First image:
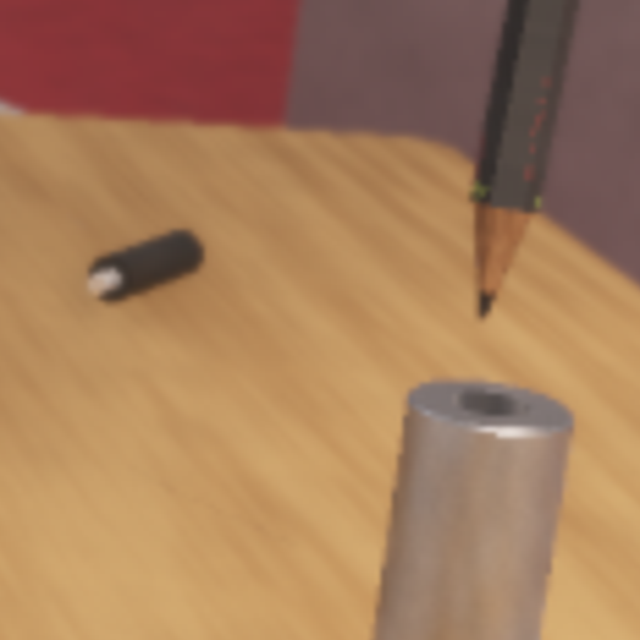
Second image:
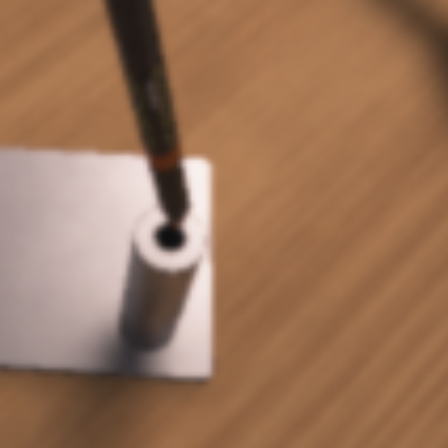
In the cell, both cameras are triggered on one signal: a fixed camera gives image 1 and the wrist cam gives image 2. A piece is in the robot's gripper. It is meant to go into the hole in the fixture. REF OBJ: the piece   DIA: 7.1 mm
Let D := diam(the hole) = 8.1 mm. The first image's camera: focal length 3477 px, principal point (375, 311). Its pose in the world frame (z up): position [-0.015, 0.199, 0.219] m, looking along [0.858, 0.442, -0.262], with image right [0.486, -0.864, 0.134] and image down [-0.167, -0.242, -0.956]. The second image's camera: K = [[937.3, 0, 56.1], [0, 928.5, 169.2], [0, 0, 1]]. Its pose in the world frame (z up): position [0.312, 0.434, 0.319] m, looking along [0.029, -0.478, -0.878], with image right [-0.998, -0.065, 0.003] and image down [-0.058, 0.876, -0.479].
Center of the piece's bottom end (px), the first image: (481, 319)
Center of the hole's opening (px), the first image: (491, 404)
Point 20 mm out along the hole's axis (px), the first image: (520, 215)
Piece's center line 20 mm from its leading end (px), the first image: (519, 125)
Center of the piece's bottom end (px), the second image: (180, 228)
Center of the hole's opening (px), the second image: (170, 237)
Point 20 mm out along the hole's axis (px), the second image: (180, 198)
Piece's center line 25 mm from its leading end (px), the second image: (169, 181)
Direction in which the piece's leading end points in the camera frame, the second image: [0.20, 0.44, 0.88]
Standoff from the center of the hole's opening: 8.8 mm
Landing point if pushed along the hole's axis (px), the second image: (175, 244)
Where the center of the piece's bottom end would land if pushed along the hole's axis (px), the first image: (469, 402)
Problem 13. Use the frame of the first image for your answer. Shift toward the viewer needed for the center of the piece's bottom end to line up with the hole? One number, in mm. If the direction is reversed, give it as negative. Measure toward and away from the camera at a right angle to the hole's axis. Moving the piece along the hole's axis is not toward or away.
-0.4
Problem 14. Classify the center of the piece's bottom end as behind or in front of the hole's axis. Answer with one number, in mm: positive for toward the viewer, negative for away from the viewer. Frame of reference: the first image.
0.4
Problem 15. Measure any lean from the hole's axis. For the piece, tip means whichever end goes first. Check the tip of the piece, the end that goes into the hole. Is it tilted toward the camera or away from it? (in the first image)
Toward the camera
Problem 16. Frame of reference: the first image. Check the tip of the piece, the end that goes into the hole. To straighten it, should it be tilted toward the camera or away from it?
Away from it
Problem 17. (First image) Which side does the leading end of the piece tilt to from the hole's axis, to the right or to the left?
Left
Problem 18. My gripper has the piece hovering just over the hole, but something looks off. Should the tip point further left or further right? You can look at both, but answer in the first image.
Further right.
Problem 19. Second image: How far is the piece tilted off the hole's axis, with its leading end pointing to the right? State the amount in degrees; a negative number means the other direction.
11
